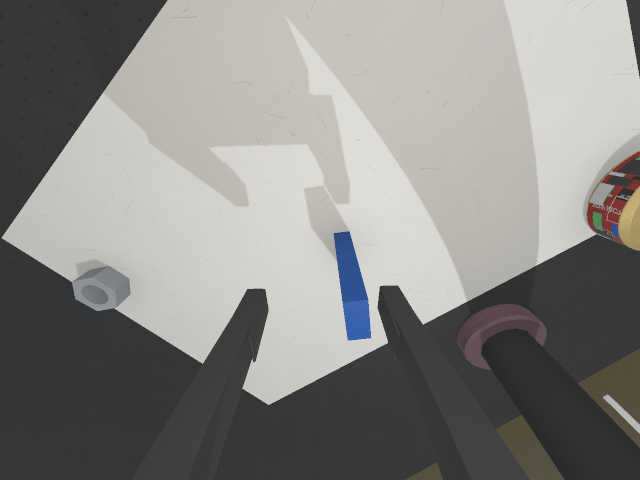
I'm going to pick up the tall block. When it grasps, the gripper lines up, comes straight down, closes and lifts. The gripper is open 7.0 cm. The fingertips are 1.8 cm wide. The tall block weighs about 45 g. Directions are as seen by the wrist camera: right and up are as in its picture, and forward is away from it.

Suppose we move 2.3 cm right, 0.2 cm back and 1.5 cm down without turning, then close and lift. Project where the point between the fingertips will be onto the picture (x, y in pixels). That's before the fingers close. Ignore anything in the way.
(360, 323)

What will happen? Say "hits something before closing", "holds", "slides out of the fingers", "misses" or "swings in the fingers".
misses

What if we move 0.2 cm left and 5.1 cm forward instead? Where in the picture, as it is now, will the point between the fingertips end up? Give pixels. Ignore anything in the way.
(319, 283)

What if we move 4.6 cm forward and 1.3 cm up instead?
(322, 268)

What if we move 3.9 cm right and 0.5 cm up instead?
(384, 290)

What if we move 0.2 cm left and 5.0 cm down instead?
(320, 377)
